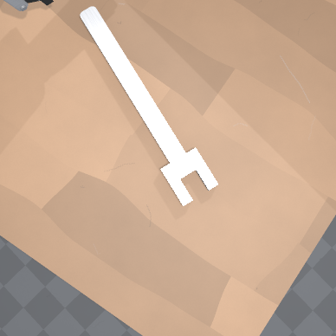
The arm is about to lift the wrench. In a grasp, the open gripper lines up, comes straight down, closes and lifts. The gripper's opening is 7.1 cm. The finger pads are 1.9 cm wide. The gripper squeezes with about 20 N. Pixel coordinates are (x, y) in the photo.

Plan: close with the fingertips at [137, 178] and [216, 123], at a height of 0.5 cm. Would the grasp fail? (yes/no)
no
